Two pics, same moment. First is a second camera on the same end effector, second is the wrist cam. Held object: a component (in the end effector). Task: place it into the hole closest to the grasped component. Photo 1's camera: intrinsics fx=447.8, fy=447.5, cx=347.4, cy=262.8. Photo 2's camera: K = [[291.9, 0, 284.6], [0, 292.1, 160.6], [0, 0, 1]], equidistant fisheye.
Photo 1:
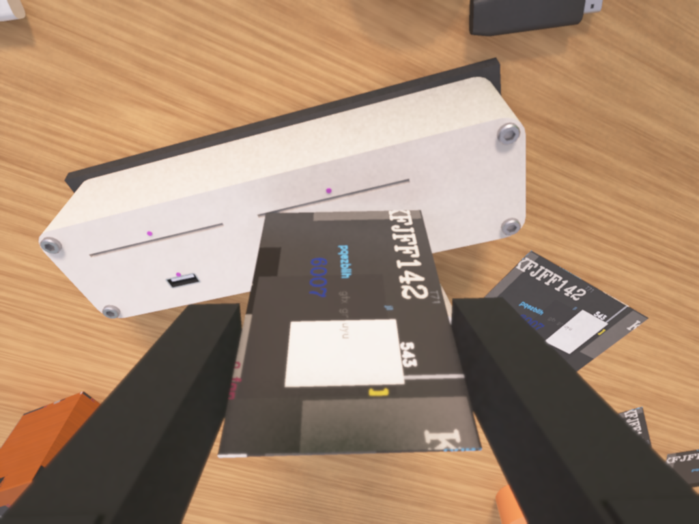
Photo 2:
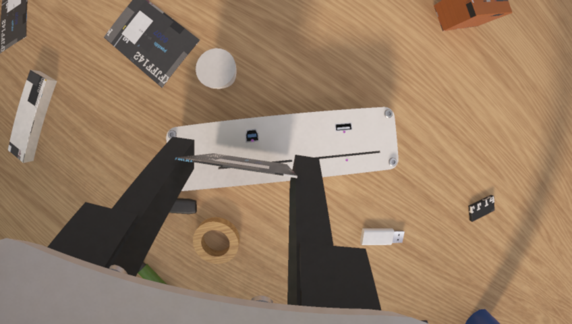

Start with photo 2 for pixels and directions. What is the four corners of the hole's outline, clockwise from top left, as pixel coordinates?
(218, 166), (291, 159), (291, 162), (218, 169)
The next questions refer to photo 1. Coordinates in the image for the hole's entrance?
(331, 199)
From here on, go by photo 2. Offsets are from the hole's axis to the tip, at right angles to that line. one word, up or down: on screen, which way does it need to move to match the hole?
down
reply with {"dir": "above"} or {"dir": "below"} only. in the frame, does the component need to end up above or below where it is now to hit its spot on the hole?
{"dir": "below"}
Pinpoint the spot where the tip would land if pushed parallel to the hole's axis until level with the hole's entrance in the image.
(250, 159)
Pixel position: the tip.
(249, 159)
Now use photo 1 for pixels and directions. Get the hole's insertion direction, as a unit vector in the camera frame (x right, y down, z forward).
[-0.02, -0.66, 0.75]
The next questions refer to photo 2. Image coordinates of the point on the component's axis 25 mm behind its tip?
(246, 160)
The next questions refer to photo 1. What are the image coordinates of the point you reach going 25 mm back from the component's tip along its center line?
(344, 258)
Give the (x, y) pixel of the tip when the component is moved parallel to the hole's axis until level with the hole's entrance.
(343, 207)
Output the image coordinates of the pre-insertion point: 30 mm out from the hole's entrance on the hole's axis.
(331, 254)
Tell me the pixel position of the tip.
(343, 212)
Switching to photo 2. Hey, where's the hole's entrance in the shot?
(254, 164)
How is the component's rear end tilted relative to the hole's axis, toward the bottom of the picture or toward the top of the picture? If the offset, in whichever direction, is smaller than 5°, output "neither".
neither
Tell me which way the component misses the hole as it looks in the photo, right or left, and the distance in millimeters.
Left, 3 millimeters
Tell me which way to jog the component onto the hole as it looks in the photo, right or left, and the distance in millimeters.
Right, 3 millimeters
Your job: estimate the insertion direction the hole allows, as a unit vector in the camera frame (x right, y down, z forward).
[-0.04, -0.05, 1.00]
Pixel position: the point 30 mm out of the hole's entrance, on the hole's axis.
(252, 167)
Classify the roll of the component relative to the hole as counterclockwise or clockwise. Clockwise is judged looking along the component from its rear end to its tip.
Clockwise
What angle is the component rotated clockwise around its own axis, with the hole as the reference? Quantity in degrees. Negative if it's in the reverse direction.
14.2
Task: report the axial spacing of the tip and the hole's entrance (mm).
3 mm
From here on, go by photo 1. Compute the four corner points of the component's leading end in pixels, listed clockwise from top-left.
(269, 212), (417, 209), (416, 211), (270, 214)
